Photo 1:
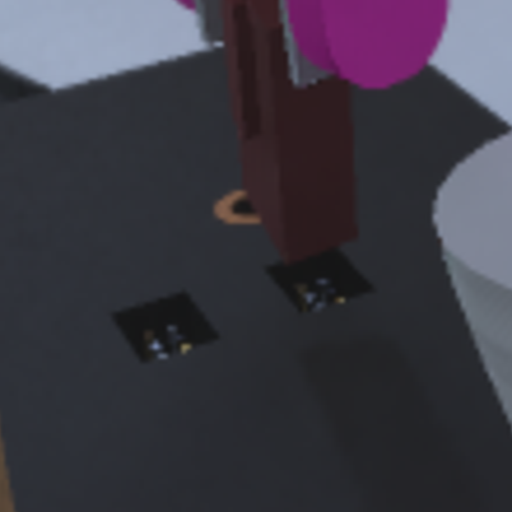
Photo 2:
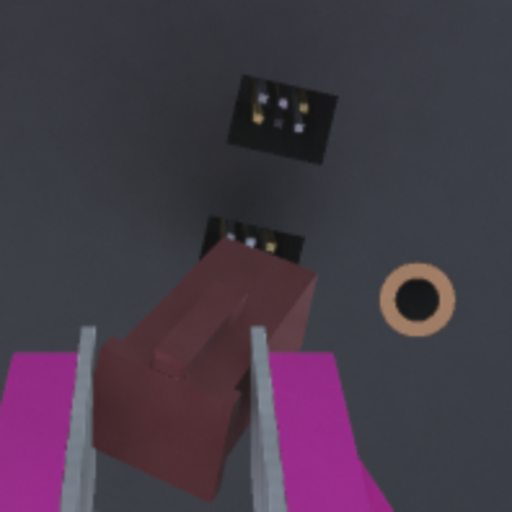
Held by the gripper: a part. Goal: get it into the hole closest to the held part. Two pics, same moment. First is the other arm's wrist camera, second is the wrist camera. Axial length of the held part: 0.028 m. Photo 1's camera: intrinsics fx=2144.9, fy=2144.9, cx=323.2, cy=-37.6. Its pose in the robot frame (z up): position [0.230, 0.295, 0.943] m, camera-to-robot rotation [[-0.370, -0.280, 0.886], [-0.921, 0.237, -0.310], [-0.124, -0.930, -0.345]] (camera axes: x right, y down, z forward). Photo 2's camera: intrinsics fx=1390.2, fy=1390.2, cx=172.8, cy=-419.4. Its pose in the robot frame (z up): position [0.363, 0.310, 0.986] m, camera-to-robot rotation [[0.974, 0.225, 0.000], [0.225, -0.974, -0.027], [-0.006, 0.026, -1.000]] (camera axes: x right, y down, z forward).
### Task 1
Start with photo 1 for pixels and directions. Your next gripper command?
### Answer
Tilt the part's back end 3 degrees left and 21 degrees to the far side, pivoting on its leading end. Move the part 0.8 mm right and 0.7 mm to the near side. Then push it straight in.

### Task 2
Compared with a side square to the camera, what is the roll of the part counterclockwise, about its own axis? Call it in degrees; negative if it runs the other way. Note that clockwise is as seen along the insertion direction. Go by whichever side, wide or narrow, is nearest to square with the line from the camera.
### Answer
21

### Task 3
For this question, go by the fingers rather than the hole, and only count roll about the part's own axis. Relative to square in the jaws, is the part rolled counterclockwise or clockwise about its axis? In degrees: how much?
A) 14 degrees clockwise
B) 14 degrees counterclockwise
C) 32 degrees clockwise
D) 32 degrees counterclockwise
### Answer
A
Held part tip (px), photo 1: (300, 217)
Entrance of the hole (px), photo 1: (318, 278)
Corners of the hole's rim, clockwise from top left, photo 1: (262, 267), (335, 245), (377, 290), (301, 313)
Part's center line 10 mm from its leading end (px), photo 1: (294, 134)
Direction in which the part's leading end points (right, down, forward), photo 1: [0.04, 0.75, 0.66]
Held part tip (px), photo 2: (263, 288)
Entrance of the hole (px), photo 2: (249, 260)
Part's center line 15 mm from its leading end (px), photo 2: (210, 354)
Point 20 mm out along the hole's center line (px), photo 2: (261, 389)
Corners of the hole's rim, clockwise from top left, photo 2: (209, 215), (305, 237), (288, 306), (193, 284)
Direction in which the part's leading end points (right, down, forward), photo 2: [0.35, 0.12, 0.93]
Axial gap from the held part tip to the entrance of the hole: 5.6 mm
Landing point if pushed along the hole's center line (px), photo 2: (260, 257)
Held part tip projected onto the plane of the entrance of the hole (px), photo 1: (308, 276)
